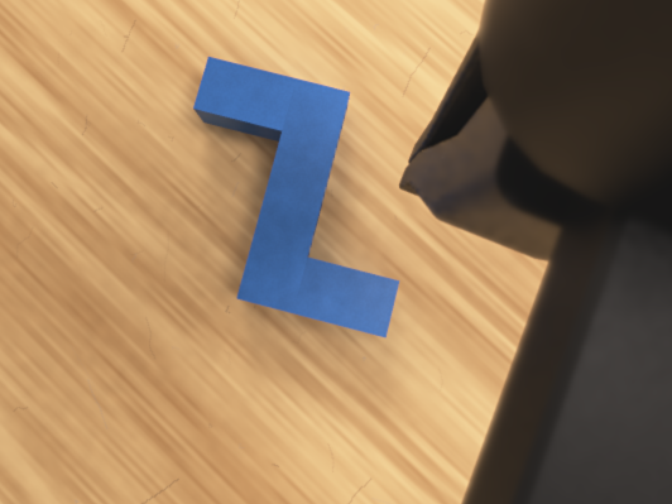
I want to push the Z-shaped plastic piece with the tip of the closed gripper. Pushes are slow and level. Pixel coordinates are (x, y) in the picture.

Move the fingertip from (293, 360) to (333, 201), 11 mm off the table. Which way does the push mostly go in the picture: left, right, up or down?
up

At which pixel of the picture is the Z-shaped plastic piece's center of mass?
(295, 196)

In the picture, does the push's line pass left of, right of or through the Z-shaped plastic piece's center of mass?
Right of it

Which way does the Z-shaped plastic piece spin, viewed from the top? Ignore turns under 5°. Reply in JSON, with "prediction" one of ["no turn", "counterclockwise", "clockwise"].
{"prediction": "counterclockwise"}
